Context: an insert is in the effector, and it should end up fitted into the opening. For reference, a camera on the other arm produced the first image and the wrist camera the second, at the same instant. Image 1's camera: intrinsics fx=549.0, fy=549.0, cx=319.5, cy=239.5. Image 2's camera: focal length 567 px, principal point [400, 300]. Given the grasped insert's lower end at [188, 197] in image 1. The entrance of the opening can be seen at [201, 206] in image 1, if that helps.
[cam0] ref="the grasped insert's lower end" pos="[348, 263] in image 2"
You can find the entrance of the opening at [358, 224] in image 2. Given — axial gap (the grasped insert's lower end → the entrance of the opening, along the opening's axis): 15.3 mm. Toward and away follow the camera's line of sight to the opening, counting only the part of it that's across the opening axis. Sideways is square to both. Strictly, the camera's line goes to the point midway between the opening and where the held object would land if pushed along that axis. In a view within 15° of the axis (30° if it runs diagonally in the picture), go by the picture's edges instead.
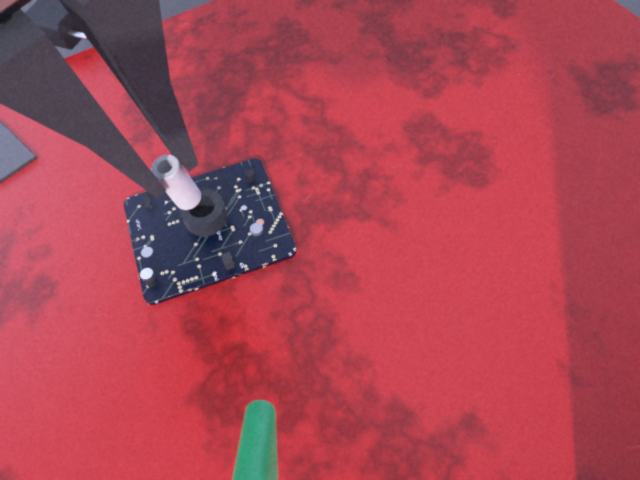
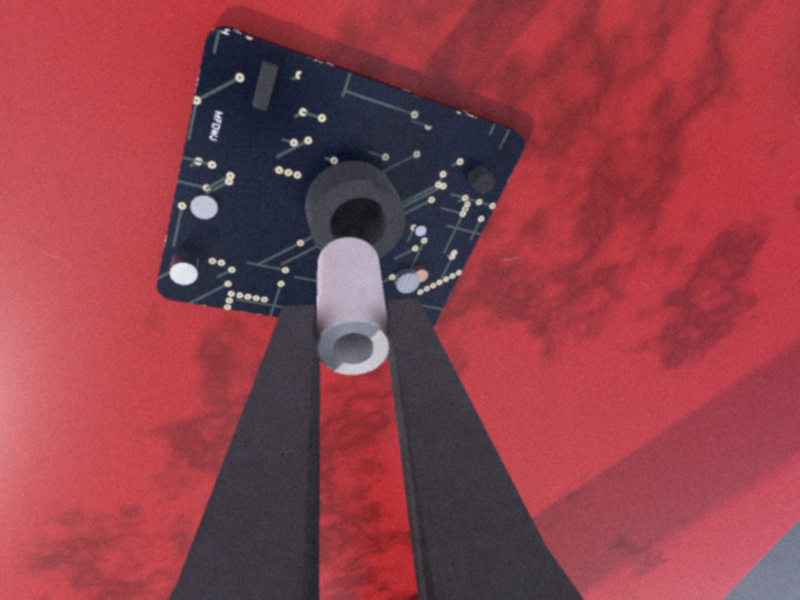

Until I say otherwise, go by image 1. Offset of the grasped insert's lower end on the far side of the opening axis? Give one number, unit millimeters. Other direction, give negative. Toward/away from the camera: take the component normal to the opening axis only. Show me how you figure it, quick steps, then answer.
Image 1: leading end at [188, 197], opening at [201, 206]
Image 2: leading end at [348, 263], opening at [358, 224]
Let g be the gap along the axis, d the offset away from image 1's camera, and s the offset to the right in image 1
s ≈ -4.8 mm
In image 1 it looks 6.7 mm out along the axis: 0.61 g + 0.79 d + 0.01 s = 6.7
In image 2 it looks 7.7 mm out along the axis: 0.5 g - 0.71 d + 0.49 s = 7.7
Solving: g = 15.4 mm, d = -3.3 mm
Answer: -3.3
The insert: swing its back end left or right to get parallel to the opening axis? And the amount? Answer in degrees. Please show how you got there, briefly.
Leading end at [188, 197]
30 mm back along its center line: [165, 167]
If it were straight, that would be at [172, 161]
The difference has a component of 8.7 px left
At about 2.1 px/mm, that's 8.7 / 2.1 = 4.1 mm
Its back end leans asin(4.1 / 30) = 8° that way, so its leading end points right
Answer: right, 8°
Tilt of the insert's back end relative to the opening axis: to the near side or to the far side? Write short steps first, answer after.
If it were straight, the insert would be seen about 39° from end-on
It's seen about 37° from end-on
Its back end leans 39 - 37 = 2° to the near side, so its leading end points to the far side
Answer: near side
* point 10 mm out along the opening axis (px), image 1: [197, 196]
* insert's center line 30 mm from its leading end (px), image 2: [353, 346]
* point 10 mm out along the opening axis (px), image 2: [366, 243]
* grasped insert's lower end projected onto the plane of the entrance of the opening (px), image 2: [338, 232]
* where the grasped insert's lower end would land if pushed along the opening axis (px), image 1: [195, 213]
